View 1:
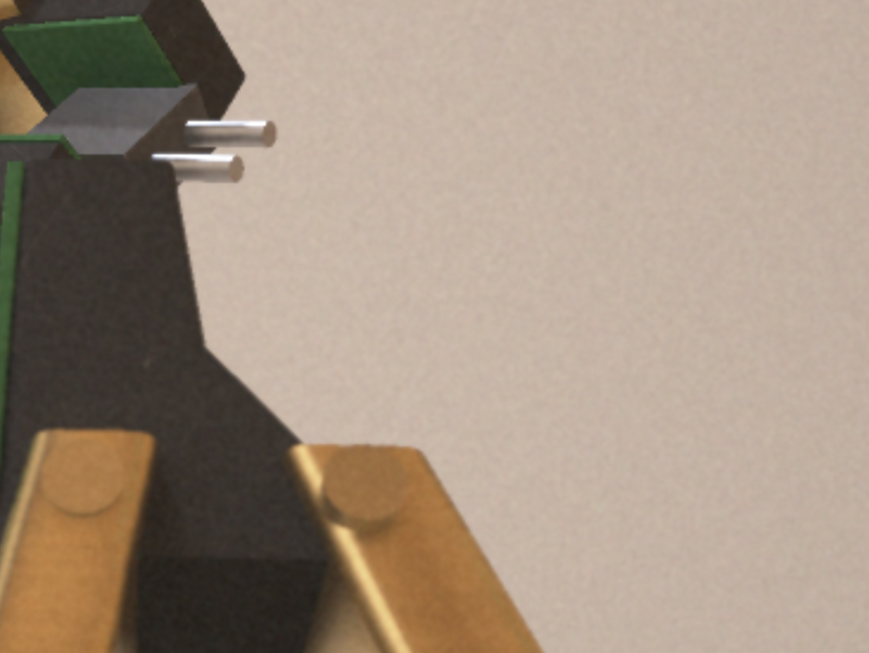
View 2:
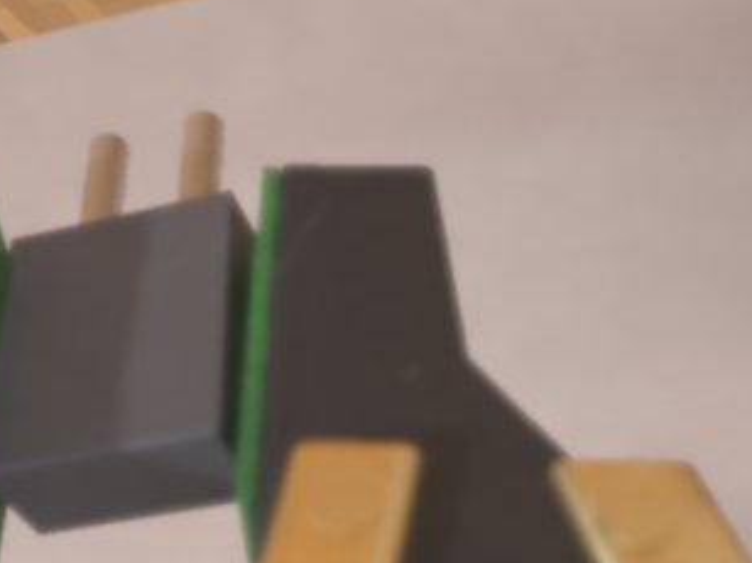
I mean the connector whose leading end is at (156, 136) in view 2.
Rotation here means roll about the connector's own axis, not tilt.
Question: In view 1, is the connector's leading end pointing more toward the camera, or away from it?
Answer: Toward

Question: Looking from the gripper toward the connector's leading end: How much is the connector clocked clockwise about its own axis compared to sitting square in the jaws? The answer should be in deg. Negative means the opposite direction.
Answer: -17
